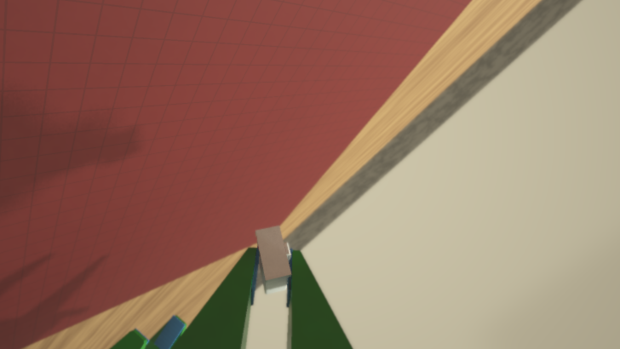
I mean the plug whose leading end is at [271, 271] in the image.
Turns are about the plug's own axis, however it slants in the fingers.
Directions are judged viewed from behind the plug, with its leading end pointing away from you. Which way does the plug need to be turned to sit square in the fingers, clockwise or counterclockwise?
clockwise
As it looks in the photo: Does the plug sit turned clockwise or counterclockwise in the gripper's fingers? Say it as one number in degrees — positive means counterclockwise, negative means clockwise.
17
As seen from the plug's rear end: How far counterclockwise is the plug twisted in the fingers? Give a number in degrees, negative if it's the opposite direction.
17
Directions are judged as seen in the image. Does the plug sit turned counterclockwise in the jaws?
yes
